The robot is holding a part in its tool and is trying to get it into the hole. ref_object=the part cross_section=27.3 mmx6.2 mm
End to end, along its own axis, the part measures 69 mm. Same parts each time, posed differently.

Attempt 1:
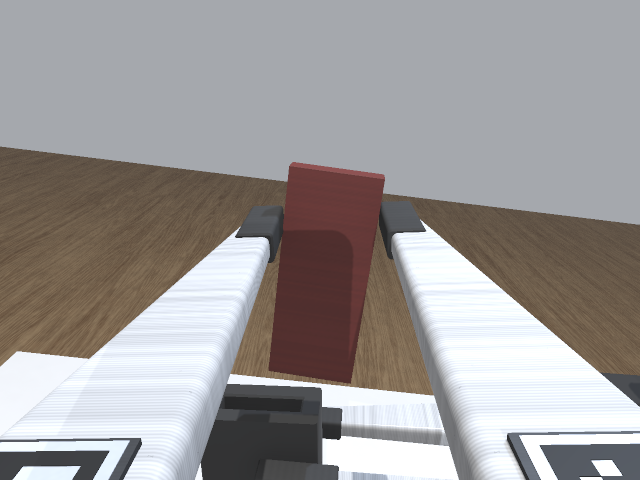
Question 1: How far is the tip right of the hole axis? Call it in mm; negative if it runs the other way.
17.1
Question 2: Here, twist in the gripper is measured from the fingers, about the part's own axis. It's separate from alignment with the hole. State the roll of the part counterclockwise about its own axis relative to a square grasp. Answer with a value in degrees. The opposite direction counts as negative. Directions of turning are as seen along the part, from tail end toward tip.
-3.5
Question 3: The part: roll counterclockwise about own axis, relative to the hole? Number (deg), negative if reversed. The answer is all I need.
-0.5
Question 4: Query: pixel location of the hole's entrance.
[261, 402]
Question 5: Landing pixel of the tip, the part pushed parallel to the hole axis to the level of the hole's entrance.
[311, 406]
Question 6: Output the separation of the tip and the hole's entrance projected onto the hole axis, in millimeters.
13.5 mm

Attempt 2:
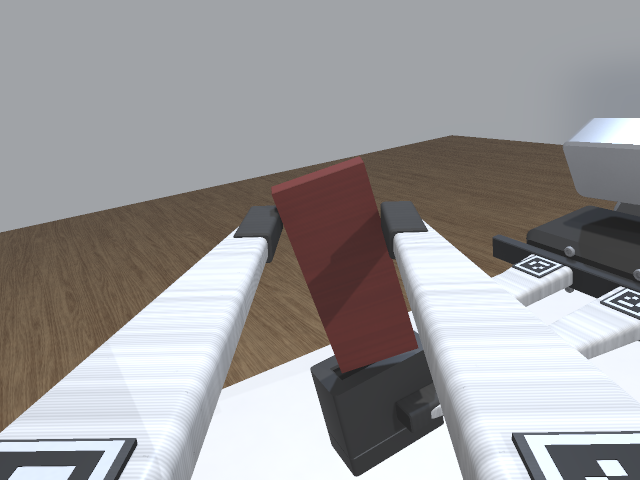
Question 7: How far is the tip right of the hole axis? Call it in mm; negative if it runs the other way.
2.7
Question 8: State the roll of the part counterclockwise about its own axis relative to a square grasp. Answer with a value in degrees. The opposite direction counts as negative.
7.7
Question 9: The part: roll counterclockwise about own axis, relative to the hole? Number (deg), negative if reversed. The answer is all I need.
-21.2
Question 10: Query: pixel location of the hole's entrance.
[370, 356]
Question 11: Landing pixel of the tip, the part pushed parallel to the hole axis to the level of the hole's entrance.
[380, 365]
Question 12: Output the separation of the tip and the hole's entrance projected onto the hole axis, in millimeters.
4.2 mm

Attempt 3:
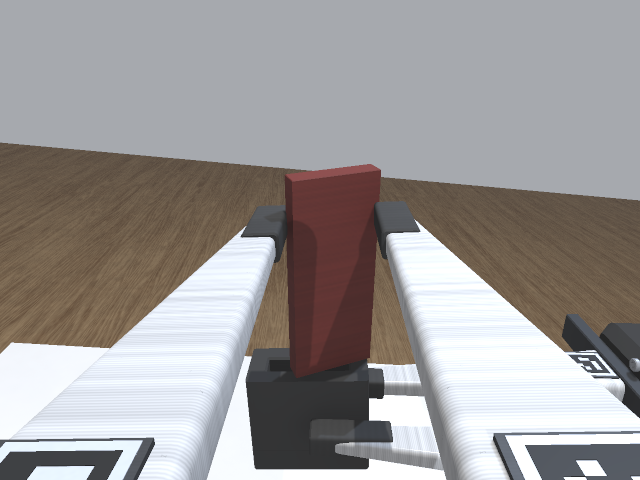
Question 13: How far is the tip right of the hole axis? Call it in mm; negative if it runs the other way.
7.6
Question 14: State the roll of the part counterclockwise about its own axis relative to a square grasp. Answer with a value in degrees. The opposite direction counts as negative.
24.0
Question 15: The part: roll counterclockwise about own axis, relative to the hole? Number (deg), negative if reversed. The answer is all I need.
24.1
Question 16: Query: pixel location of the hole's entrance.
[308, 363]
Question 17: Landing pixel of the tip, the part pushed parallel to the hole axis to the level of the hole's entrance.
[330, 363]
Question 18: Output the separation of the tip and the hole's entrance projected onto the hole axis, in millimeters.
0.4 mm

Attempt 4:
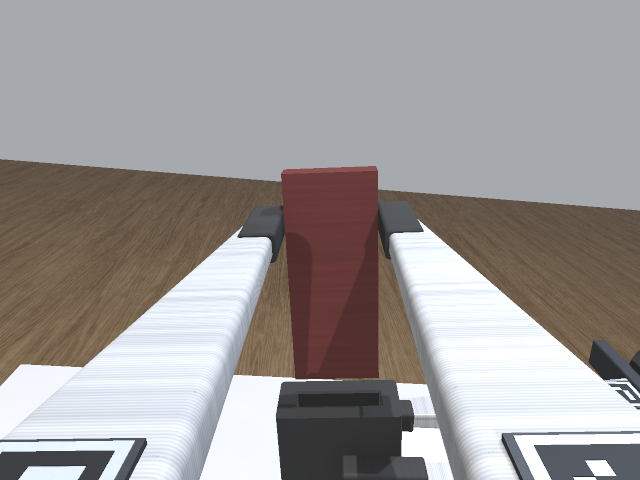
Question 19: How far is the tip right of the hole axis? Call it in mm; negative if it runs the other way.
-0.2
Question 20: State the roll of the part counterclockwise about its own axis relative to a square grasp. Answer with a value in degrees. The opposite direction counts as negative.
-0.1
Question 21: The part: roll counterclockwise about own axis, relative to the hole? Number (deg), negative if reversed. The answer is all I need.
0.0
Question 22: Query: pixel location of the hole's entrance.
[338, 398]
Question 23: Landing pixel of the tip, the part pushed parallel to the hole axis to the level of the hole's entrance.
[337, 398]
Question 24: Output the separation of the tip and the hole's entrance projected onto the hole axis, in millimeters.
9.9 mm
